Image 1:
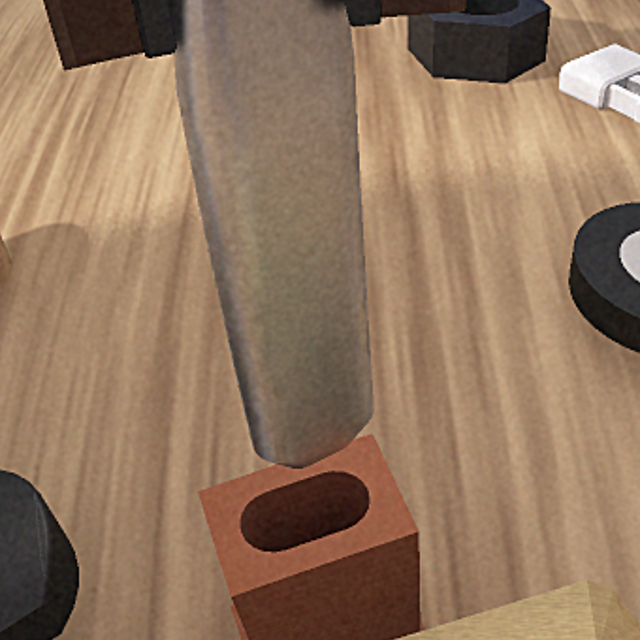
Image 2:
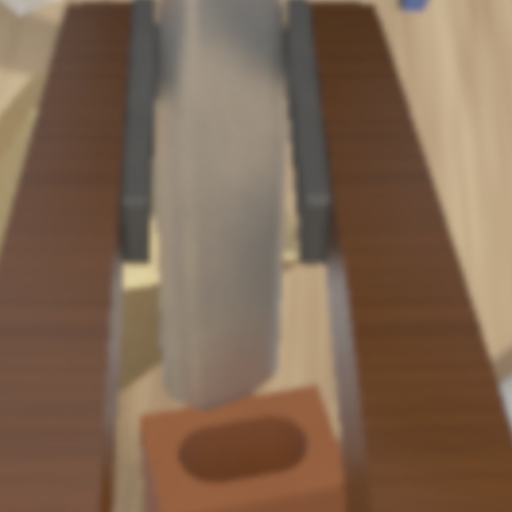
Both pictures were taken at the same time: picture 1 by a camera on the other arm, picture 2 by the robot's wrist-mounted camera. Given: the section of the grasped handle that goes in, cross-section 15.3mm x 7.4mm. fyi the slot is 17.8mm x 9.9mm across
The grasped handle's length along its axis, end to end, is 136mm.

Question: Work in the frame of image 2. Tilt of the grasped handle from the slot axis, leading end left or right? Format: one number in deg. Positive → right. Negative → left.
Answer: 0
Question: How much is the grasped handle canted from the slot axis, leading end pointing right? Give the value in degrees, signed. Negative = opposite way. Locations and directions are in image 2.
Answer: 0
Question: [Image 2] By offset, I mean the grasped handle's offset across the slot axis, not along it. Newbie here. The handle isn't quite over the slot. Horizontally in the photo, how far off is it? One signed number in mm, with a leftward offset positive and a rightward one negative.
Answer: +3.0 mm
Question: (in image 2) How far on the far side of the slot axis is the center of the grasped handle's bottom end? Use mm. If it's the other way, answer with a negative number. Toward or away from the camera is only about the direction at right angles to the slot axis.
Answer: -0.2
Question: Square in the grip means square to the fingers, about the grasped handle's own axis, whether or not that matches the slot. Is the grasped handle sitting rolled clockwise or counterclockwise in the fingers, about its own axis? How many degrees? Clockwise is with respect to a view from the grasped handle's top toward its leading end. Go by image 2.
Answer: counterclockwise, 23°
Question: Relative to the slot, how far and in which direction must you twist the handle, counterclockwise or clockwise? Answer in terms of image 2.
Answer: Twist it 11° clockwise.
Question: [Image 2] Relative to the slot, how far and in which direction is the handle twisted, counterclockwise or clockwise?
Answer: It's twisted 11° counterclockwise.
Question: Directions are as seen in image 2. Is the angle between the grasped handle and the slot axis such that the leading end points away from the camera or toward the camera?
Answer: away
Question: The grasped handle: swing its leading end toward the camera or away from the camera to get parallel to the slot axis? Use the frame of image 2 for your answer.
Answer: toward
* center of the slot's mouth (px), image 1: [304, 510]
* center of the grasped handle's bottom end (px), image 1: [316, 446]
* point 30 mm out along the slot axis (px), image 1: [272, 352]
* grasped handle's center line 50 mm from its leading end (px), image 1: [265, 58]
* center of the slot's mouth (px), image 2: [243, 448]
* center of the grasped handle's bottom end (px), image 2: [222, 391]
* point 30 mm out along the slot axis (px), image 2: [247, 303]
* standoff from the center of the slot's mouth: 13.0 mm
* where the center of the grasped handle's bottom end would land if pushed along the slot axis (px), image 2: [221, 449]
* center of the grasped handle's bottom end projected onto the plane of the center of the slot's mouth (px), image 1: [326, 506]
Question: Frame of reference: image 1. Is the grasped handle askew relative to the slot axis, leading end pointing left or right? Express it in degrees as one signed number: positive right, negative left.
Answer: -1
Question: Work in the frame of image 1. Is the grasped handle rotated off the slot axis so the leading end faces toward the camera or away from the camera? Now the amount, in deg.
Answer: toward, 2°
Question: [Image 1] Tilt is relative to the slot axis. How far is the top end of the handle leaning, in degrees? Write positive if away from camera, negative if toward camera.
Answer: +2°
